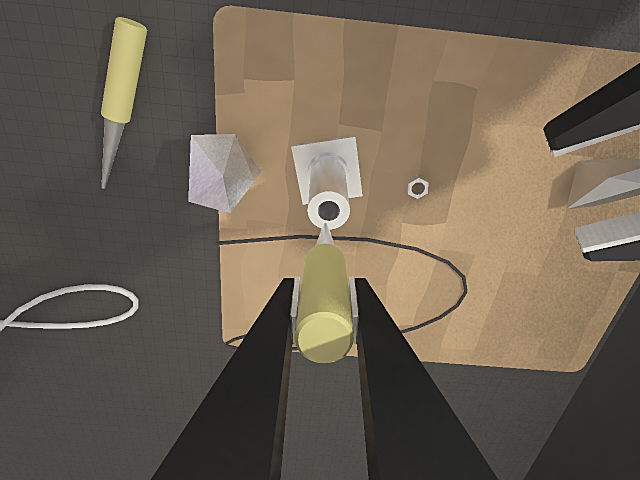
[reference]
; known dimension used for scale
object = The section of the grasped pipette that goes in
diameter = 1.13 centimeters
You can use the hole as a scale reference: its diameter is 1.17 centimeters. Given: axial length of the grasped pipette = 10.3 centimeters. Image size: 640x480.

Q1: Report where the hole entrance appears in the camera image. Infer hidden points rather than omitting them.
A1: (328, 210)

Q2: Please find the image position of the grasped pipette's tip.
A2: (325, 225)

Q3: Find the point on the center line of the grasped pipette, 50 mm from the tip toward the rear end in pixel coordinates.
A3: (325, 263)

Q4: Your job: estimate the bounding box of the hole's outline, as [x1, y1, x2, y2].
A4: [317, 200, 339, 220]

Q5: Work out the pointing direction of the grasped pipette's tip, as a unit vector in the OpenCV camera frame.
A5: [0.01, -0.32, 0.95]

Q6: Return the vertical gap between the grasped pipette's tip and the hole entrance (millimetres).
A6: 13.9 mm

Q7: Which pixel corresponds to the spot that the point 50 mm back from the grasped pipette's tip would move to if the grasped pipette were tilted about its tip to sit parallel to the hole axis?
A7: (325, 285)

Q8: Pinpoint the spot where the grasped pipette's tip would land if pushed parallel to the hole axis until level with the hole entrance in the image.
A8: (325, 212)

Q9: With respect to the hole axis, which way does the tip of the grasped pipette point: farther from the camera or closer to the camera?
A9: farther

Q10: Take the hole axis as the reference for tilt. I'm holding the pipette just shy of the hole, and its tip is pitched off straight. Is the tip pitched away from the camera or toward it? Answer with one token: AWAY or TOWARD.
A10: AWAY

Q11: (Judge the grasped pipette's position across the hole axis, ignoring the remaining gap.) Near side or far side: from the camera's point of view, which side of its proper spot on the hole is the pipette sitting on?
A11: Far side

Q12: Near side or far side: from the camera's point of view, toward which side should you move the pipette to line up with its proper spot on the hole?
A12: Near side

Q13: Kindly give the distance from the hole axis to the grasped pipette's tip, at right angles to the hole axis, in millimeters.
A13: 2.0 mm
